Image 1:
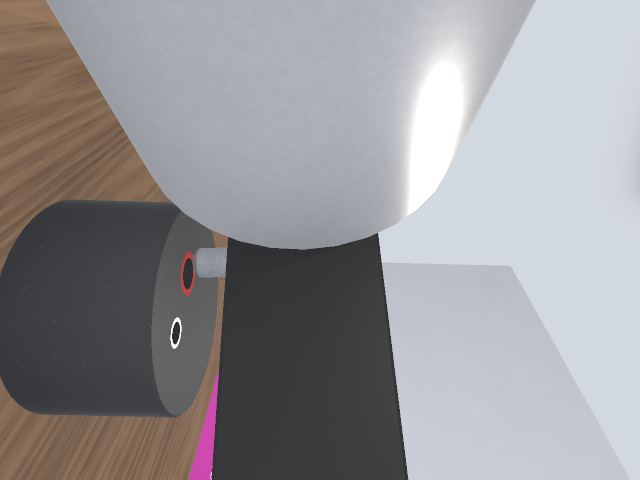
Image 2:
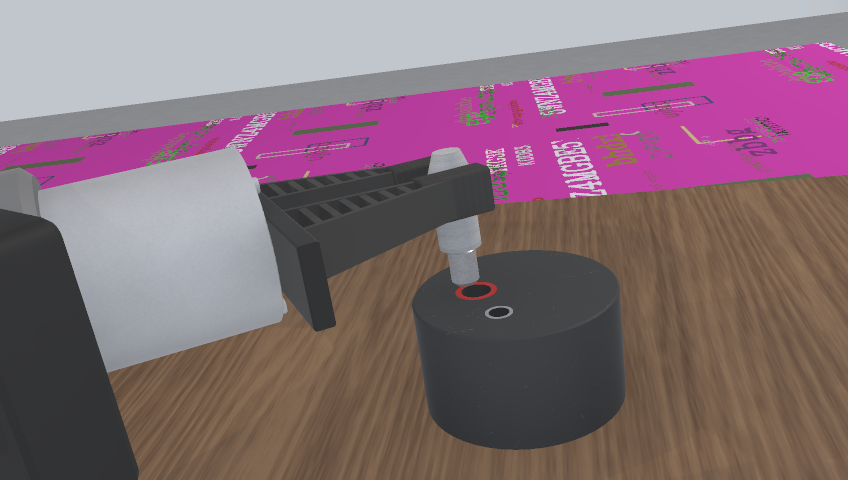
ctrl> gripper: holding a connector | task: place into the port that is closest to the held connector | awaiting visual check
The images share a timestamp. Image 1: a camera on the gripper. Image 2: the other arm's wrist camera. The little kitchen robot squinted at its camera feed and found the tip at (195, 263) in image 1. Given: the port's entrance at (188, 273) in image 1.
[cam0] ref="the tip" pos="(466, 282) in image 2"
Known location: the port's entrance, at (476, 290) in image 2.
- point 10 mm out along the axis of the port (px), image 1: (217, 274)
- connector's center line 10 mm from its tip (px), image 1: (225, 262)
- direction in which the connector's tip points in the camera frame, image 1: [-1.00, 0.03, -0.04]
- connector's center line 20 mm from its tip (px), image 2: (458, 229)
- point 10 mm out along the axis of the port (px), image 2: (472, 264)
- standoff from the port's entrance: 2.6 mm
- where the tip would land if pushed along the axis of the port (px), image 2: (467, 289)
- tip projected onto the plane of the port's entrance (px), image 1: (188, 262)
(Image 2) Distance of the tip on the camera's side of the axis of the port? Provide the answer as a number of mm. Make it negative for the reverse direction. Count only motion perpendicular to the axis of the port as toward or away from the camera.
-2.0
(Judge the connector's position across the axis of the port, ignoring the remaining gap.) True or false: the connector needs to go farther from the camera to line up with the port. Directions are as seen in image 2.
False
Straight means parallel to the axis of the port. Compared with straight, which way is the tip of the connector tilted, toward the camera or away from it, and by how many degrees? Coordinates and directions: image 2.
Toward the camera, 3.2°
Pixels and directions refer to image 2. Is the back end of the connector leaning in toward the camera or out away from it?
away
